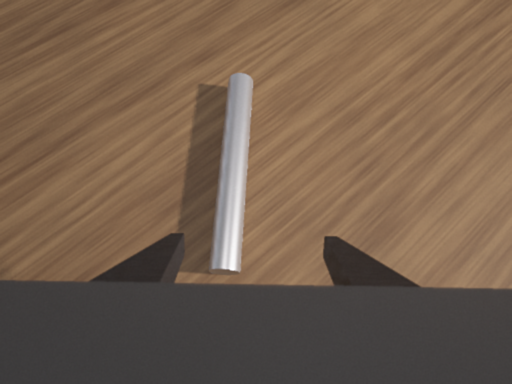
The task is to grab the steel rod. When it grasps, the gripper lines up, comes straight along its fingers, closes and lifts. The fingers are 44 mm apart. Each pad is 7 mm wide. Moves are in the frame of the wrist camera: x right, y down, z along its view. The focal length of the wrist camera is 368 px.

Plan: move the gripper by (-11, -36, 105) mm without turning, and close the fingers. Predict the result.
It's held firmly, and lifts cleanly.
